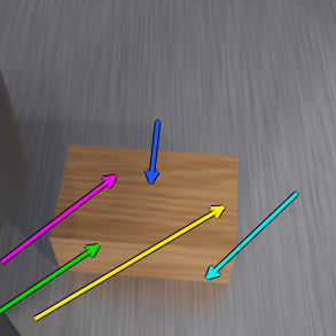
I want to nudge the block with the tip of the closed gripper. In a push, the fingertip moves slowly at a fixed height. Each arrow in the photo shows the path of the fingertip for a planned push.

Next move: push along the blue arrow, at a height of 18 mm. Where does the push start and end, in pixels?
From [157, 121] to [151, 181]

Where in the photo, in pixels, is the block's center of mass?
[148, 213]

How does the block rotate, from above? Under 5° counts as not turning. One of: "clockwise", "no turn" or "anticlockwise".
no turn
